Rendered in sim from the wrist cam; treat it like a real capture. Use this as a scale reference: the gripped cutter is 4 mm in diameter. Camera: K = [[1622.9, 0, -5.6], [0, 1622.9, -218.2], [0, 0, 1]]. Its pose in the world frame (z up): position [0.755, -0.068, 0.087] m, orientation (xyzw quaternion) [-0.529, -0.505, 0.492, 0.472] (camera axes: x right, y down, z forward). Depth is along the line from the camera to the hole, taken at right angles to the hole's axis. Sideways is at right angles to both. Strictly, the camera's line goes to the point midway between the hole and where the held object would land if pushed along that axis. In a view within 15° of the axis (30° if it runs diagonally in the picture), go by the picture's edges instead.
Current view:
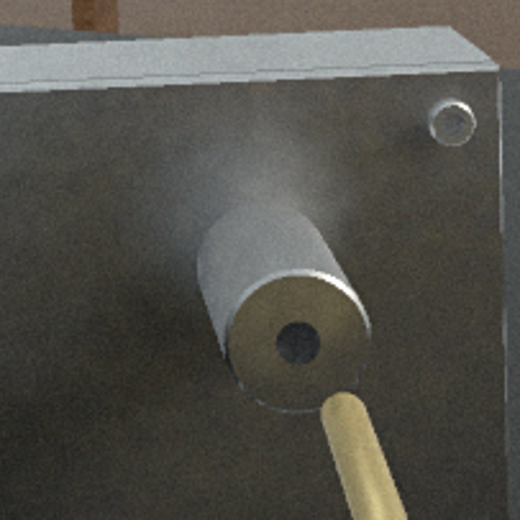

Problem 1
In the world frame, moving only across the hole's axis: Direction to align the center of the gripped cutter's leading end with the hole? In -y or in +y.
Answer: -y

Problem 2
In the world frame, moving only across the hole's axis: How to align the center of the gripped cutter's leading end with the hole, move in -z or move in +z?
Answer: +z

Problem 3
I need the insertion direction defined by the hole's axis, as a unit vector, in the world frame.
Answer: [-1.00, 0.00, 0.00]

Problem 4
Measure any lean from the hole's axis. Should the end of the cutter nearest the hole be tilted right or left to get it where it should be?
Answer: left

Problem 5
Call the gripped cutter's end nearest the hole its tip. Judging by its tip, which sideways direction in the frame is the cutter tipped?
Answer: Right

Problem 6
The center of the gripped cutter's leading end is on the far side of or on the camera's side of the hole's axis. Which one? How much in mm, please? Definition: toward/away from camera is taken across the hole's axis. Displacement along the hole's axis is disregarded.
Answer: Far side, 3.8 mm

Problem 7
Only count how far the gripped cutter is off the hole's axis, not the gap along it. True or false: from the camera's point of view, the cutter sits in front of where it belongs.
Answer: False

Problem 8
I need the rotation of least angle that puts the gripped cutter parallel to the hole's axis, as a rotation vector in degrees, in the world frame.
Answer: [0, 1, 4]

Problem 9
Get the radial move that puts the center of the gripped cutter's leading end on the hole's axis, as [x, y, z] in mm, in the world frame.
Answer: [0.0, -2.3, 3.1]
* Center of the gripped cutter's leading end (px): (342,412)
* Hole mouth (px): (298,343)
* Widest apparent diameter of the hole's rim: 45 px
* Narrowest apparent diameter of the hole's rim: 43 px
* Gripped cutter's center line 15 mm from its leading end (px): (372,497)
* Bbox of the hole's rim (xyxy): [276, 321, 320, 365]
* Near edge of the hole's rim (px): (288,323)
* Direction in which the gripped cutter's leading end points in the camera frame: [0.06, -0.06, 1.00]
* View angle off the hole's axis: 25 degrees
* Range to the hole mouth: 16.2 cm
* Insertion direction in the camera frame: [-0.01, -0.07, 1.00]
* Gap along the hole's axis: 7.8 mm
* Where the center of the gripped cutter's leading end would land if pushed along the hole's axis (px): (324,374)
